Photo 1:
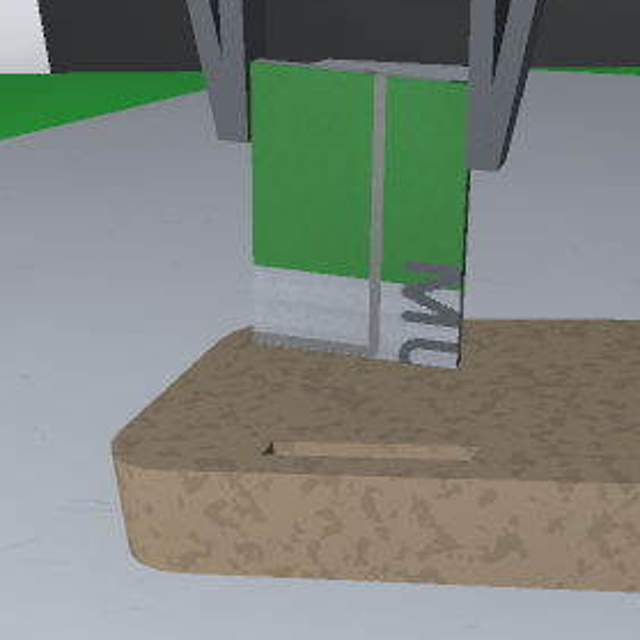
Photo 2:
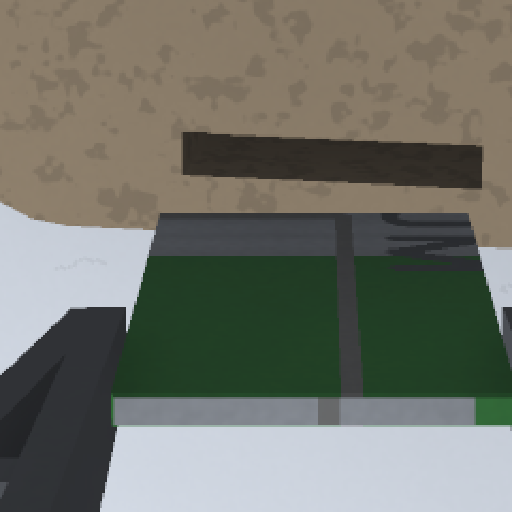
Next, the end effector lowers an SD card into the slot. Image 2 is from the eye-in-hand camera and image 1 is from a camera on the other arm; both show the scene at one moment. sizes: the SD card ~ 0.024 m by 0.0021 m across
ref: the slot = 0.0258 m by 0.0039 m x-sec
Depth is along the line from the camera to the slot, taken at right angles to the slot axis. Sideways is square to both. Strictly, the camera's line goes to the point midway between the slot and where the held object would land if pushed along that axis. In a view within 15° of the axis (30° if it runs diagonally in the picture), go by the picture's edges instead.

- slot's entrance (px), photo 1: (369, 450)
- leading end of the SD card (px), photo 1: (356, 353)
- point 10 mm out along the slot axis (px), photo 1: (360, 372)
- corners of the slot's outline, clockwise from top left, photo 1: (272, 441), (477, 446), (470, 460), (261, 454)
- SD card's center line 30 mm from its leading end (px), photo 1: (362, 90)
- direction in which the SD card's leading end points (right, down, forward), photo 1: [-0.07, 0.90, 0.43]
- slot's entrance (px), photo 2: (330, 160)
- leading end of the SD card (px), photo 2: (314, 225)
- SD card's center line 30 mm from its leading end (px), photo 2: (314, 395)
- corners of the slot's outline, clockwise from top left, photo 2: (182, 131), (483, 144), (481, 189), (182, 175)
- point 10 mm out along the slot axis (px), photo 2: (316, 197)
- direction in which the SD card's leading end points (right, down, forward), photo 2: [0.00, -0.21, 0.98]
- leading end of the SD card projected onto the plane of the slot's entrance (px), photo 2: (333, 175)
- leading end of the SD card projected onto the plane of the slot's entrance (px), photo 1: (367, 455)
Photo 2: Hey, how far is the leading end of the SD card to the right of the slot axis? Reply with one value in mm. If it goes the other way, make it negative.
1
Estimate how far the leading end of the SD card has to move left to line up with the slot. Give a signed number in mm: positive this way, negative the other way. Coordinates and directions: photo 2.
1
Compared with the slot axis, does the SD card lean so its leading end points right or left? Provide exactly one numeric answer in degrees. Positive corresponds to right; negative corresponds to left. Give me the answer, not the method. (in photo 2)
-7
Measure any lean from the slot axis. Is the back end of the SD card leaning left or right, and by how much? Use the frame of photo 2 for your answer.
Right, 7°
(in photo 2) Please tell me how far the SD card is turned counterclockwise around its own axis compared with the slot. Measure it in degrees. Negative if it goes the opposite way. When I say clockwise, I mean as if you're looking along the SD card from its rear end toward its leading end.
0
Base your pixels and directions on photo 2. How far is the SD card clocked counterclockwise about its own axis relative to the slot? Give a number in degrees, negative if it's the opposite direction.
0
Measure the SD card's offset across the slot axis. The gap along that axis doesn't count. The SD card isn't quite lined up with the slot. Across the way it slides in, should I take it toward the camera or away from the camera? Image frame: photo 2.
toward
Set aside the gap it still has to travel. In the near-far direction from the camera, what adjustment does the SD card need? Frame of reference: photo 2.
Move it nearer the camera.
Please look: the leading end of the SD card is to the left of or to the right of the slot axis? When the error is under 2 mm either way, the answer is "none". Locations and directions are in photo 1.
none
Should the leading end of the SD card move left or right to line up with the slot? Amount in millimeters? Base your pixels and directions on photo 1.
0 mm
